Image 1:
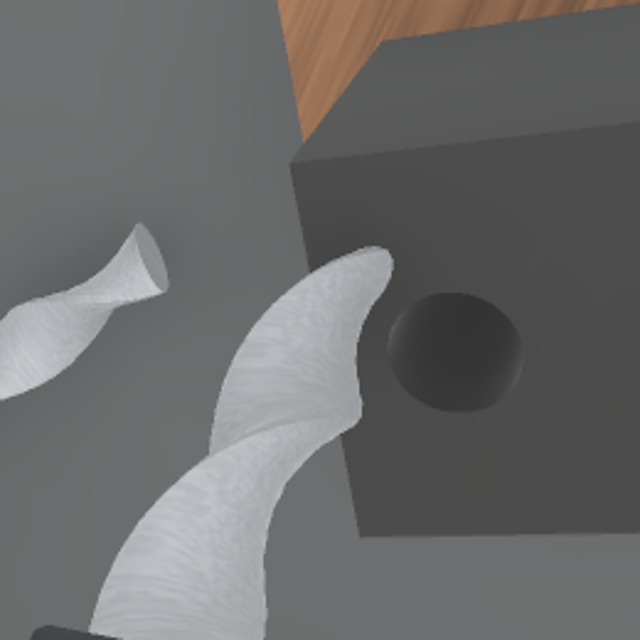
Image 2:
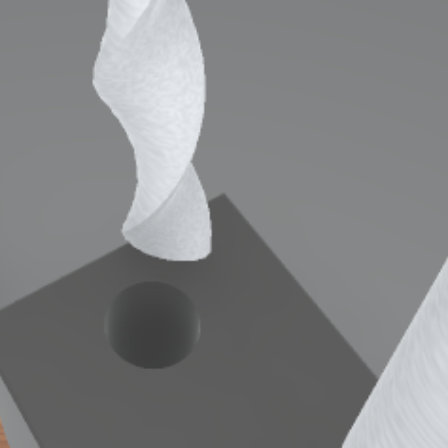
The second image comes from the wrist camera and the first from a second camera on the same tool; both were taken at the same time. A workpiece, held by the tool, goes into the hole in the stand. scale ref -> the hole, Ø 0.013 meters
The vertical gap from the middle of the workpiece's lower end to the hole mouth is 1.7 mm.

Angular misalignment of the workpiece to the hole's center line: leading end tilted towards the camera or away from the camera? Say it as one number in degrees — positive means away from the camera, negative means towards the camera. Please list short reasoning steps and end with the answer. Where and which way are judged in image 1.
If it were straight, the workpiece would be seen about 26° from end-on
It's seen about 31° from end-on
Its back end leans 31 - 26 = 5° away from the camera, so its leading end points towards the camera
Answer: -5

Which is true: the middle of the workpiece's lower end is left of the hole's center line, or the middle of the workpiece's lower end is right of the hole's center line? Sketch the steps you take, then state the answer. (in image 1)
Leading end at (347,290), hole at (454,353)
Gap along the axis ≈ 1.7 mm
Pushed straight in, it lands at (350,283)
Its miss has a component of 123.4 px left
Scale that way ≈ 10.36 px/mm
Offset = 123.4 / 10.36 = 11.9 mm
Answer: left

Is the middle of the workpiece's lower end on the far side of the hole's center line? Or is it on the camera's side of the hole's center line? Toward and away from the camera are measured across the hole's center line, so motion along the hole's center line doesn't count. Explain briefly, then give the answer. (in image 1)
Image 1: leading end at (347,290), hole at (454,353)
Image 2: leading end at (167,242), hole at (152,323)
Let g be the gap along the axis, d the offset away from image 1's camera, and s the offset to the right in image 1
s ≈ -11.9 mm
In image 1 it looks -2.3 mm out along the axis: 0.44 g + 0.9 d + 0.07 s = -2.3
In image 2 it looks 1.5 mm across the axis (right is positive): -1.0 d + 0.07 s = 1.5
Solving: g = 1.4 mm, d = -2.3 mm
Answer: camera's side
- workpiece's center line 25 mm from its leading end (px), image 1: (278,424)
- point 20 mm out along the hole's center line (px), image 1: (418,446)
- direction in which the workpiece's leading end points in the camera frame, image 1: [0.40, -0.49, 0.78]
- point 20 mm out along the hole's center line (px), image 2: (156,246)
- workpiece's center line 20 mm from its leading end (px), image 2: (158,158)
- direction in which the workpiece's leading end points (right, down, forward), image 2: [0.10, 0.60, 0.79]
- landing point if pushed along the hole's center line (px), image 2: (167,248)

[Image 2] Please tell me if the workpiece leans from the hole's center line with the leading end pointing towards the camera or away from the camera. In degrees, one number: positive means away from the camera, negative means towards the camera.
1

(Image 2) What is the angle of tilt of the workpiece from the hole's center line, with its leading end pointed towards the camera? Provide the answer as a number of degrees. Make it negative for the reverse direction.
-1
